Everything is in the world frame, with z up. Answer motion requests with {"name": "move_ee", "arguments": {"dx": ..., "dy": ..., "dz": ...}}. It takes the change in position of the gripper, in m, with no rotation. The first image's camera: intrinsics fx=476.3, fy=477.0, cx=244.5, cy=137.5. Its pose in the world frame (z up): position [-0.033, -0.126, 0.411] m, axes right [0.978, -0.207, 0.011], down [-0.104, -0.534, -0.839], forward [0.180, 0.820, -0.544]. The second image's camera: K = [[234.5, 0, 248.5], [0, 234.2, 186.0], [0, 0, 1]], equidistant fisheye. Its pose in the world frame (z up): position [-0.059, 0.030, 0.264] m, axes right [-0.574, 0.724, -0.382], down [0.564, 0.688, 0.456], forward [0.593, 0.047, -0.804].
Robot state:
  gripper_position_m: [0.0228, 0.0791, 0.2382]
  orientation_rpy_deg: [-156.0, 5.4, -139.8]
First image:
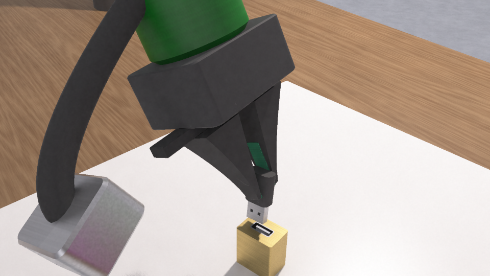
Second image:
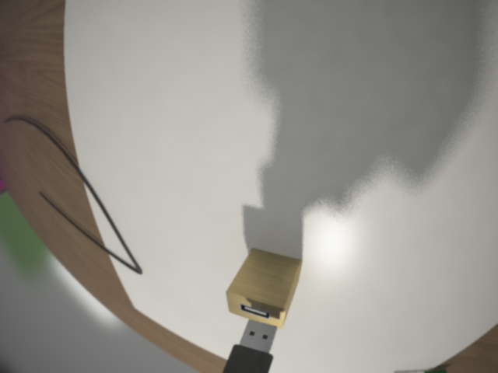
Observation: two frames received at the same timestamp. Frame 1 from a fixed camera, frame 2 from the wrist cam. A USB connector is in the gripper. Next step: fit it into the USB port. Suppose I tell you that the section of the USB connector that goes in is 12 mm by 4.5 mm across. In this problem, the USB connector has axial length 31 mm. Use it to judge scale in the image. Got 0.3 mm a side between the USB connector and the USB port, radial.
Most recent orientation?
[-156.0, 5.4, -139.8]
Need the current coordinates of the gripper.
[0.0228, 0.0791, 0.2382]
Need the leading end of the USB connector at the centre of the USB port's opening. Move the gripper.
{"name": "move_ee", "arguments": {"dx": 0.0023, "dy": -0.0049, "dz": -0.0039}}
